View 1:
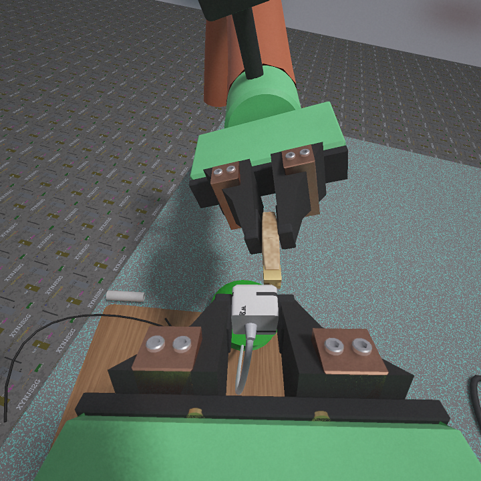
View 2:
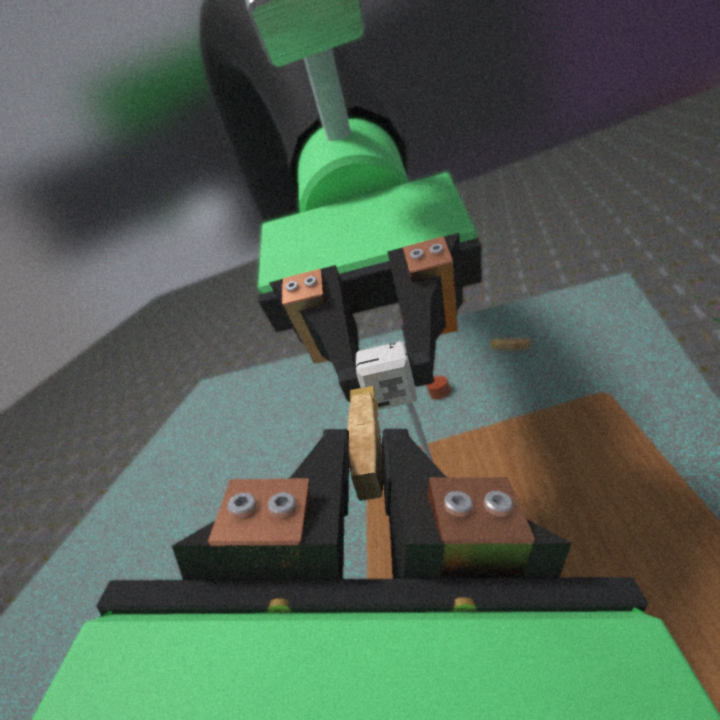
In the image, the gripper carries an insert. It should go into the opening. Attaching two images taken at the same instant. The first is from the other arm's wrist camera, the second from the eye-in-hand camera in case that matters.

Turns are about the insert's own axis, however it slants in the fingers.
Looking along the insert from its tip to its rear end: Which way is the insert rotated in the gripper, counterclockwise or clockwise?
clockwise
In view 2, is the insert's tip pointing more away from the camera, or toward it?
away
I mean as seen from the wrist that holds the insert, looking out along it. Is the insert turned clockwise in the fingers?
no
